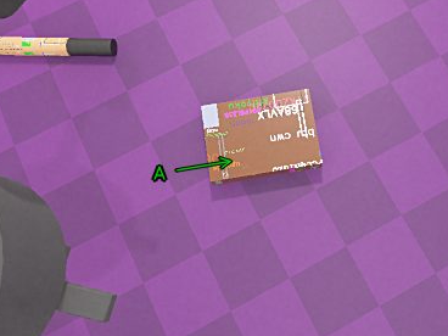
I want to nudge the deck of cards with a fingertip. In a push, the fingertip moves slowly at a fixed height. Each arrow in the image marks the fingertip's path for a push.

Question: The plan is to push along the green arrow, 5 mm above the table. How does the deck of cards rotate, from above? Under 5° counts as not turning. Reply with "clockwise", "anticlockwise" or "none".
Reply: anticlockwise
